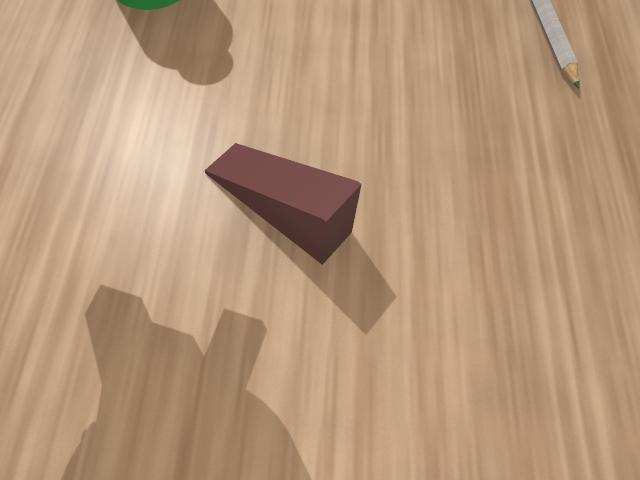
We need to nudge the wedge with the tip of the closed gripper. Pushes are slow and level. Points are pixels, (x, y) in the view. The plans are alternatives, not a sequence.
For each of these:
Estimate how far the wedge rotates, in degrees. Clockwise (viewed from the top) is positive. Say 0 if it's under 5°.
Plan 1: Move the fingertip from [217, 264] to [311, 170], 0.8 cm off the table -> 58
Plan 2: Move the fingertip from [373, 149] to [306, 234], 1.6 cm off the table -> 41
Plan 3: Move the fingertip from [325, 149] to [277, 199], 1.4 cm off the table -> -21
